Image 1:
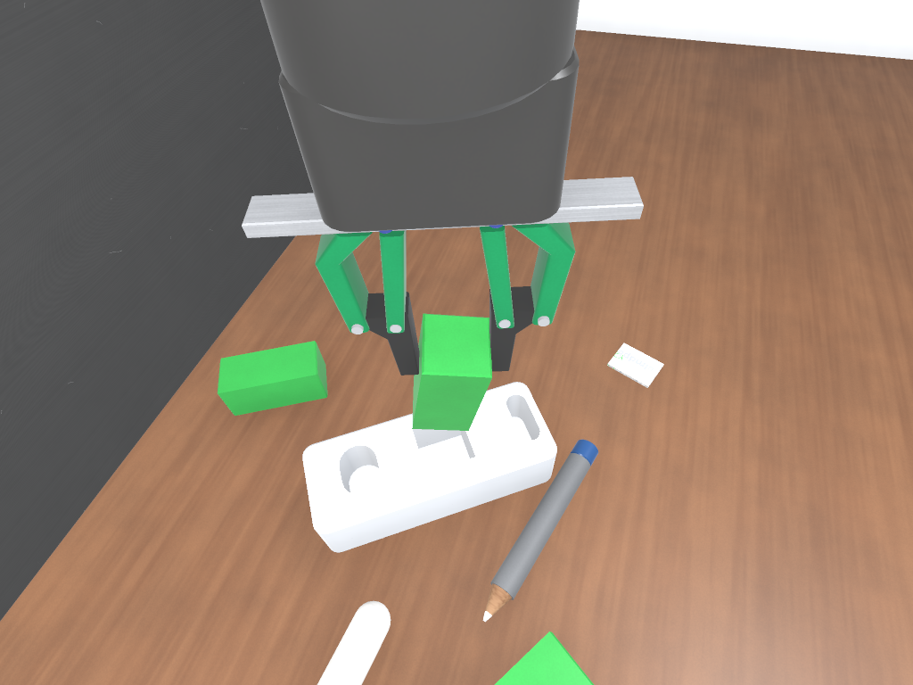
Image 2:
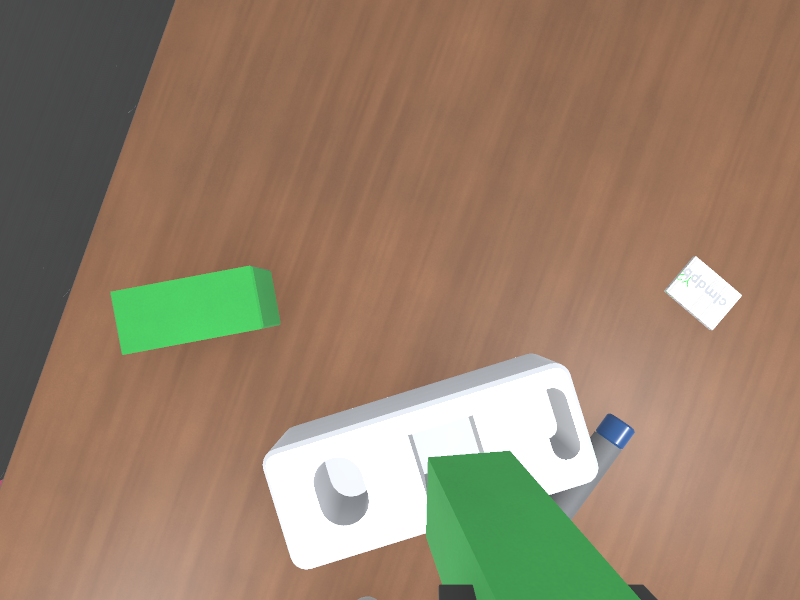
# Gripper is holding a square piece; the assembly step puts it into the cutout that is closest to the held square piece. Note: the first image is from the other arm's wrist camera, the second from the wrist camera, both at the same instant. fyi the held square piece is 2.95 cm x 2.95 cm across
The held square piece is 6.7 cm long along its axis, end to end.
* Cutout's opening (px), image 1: (443, 442)
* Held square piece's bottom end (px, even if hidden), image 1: (440, 404)
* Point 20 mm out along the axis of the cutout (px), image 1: (440, 426)
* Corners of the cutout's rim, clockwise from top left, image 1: (412, 428), (459, 413), (475, 456), (425, 473)
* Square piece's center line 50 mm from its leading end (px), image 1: (452, 361)
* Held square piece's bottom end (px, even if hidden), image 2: (467, 492)
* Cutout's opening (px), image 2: (450, 457)
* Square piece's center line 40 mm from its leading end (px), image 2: (518, 583)
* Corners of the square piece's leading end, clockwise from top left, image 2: (429, 458), (506, 452), (502, 523), (427, 532)
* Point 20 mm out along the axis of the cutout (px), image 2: (456, 476)
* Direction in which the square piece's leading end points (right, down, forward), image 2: [-0.18, -0.14, 0.97]
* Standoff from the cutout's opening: 39 mm
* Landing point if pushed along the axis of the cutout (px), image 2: (453, 451)
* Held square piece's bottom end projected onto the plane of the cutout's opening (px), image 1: (445, 438)
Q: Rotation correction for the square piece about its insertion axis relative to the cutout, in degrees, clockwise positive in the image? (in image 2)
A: -17
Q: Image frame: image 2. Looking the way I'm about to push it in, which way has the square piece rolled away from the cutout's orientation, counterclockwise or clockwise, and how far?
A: Clockwise, 17°.
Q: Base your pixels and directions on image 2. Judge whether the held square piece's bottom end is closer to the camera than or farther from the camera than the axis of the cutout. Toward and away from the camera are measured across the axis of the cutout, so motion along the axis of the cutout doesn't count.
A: Closer
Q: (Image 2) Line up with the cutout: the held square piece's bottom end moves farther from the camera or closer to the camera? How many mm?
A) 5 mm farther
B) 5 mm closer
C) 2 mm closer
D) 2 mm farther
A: D
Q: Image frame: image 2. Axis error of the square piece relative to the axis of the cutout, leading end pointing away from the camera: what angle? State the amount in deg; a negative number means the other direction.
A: -11
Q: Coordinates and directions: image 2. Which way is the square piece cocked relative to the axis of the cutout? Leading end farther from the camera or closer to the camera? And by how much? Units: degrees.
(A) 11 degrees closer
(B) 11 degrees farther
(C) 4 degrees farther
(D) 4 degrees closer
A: A
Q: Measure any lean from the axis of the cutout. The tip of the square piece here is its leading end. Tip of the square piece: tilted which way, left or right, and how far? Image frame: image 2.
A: 7° to the left
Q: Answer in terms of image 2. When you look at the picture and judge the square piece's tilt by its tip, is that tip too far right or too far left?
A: The tip is too far left.
